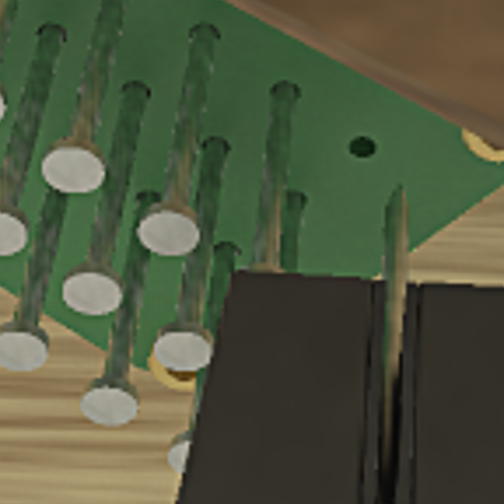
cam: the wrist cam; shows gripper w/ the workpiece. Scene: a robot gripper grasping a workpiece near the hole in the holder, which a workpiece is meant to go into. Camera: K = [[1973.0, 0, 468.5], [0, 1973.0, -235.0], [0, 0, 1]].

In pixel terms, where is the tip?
(399, 183)

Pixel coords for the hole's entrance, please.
(362, 147)

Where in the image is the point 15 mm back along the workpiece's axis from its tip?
(390, 337)

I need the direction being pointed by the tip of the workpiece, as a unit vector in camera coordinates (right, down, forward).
[0.01, -0.54, 0.84]

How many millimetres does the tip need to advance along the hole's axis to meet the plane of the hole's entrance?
7.0 mm

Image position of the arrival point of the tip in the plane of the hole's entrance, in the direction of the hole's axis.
(402, 119)

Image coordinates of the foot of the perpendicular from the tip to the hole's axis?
(357, 211)

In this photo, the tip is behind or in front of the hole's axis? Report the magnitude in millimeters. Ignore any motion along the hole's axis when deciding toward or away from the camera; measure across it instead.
In front, 3.2 mm

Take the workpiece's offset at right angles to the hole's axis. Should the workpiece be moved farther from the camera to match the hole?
Yes

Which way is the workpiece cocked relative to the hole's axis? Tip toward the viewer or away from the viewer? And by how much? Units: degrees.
0 deg

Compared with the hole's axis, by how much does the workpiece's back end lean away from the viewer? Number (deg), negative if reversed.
0
